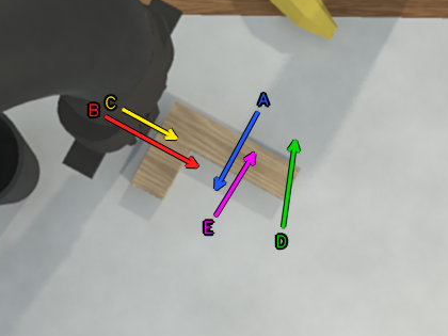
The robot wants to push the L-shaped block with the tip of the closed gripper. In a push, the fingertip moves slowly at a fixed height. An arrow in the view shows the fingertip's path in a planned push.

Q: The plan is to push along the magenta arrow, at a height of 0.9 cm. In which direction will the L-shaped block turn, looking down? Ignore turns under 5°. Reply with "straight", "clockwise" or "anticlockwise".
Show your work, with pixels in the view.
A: The push goes from [216, 215] to [253, 154].
In the view, it goes mostly up.
The center of mass is at [209, 155].
The push's line passes right of the center of mass.
Pushing up, right of the center of mass, turns it counterclockwise.
Answer: anticlockwise
